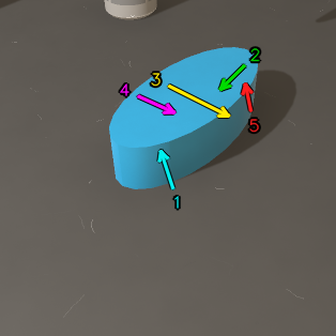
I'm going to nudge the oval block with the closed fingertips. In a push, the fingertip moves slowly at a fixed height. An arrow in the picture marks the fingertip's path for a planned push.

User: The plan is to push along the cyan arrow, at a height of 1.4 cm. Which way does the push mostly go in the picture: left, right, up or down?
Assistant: up

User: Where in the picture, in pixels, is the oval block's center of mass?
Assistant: [188, 112]

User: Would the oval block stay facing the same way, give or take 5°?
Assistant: No
